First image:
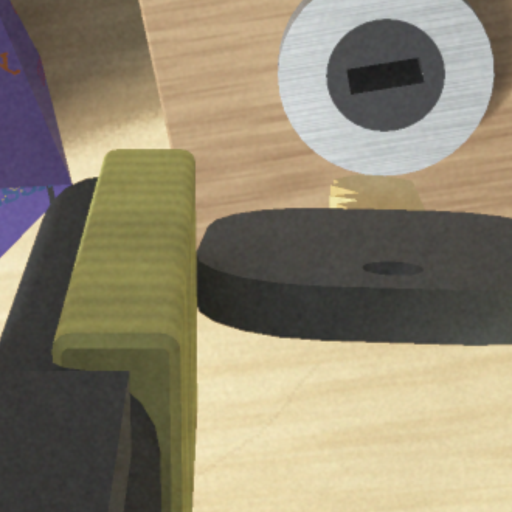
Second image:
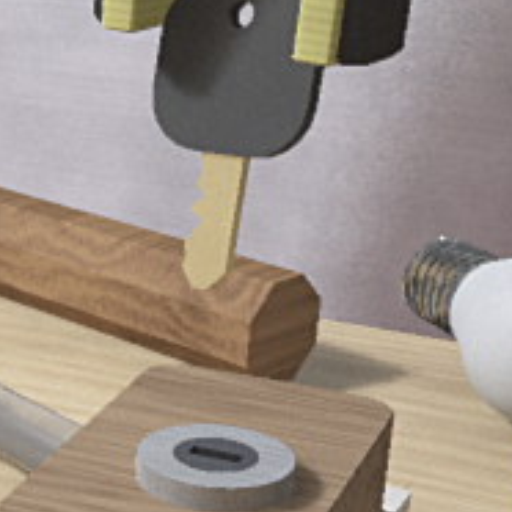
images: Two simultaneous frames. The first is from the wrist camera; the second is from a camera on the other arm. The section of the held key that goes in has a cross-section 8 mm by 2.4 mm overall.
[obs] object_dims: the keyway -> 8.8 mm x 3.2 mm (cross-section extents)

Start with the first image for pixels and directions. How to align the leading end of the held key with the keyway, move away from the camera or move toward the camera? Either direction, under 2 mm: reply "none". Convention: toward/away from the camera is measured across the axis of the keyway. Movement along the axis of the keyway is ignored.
none
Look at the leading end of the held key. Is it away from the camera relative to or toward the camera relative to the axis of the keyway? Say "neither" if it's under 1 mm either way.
Away
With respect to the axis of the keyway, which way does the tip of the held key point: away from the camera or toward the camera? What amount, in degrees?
Away, 13 degrees
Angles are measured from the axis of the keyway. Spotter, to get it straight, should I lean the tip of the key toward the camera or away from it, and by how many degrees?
Toward the camera, 13°
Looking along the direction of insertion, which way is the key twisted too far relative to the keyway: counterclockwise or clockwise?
clockwise
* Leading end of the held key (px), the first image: [368, 187]
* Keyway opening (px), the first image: [385, 75]
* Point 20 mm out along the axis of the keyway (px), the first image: [398, 135]
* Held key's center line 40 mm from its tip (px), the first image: [390, 286]
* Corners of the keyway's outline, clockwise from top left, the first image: [346, 69], [420, 57], [424, 82], [350, 94]
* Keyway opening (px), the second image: [215, 454]
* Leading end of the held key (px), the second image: [201, 288]
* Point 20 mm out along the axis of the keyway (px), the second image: [225, 340]
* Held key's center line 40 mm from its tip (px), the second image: [243, 29]
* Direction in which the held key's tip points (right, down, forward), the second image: [-0.12, 0.97, 0.20]
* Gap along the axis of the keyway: 29 mm
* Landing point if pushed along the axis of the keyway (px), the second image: [189, 453]
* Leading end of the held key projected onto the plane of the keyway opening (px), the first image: [355, 94]
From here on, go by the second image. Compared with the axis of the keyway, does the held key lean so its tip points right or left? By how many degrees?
Left, 5 degrees
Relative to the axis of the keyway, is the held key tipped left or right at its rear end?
Right
